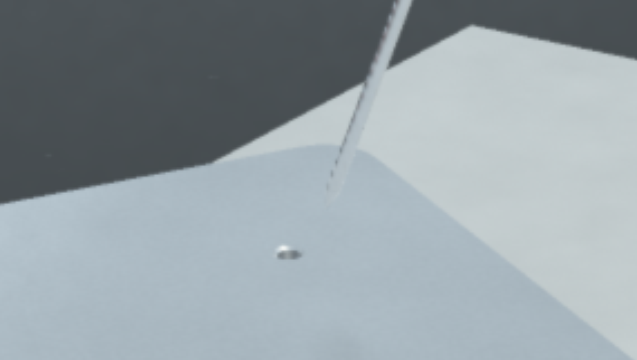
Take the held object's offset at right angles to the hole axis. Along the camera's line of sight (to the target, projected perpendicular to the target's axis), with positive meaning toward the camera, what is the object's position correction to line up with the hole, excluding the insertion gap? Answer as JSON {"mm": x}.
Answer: {"mm": -5.9}
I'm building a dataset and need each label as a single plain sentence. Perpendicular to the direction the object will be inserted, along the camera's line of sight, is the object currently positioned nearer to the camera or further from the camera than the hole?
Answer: It is positioned nearer to the camera.
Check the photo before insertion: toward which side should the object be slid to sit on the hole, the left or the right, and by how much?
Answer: The left, 4.8 mm
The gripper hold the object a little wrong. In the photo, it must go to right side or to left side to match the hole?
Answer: Left side
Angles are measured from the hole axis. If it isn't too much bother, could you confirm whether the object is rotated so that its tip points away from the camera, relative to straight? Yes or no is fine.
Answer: Yes
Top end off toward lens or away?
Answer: toward
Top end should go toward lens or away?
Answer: away
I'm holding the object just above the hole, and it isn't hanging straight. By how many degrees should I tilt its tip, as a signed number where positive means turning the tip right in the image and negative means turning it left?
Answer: 18°
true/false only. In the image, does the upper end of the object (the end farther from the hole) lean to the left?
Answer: false
